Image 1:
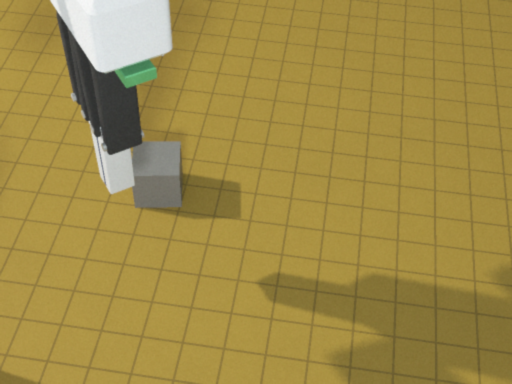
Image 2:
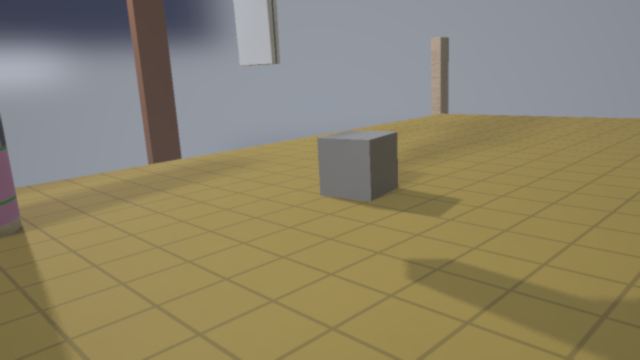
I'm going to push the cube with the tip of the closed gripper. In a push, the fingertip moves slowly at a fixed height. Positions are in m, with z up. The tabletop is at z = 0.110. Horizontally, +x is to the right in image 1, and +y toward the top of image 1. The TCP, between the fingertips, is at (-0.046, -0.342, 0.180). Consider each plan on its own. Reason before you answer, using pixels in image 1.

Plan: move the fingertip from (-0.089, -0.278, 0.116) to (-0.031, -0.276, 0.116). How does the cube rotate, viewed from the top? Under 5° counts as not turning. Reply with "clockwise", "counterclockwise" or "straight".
Center of mass: (157, 174)
Path: (76, 174) to (160, 173)
Looking along the push, its line passes 0.010 m left of the center of mass.
Pushing on the left turns it clockwise.
Answer: clockwise

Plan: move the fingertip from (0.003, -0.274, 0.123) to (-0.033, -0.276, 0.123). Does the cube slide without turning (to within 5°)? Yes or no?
Center of mass: (157, 174)
Path: (210, 165) to (157, 166)
Looking along the push, its line passes 0.010 m right of the center of mass.
Pushing on the right turns it counterclockwise.
Answer: No
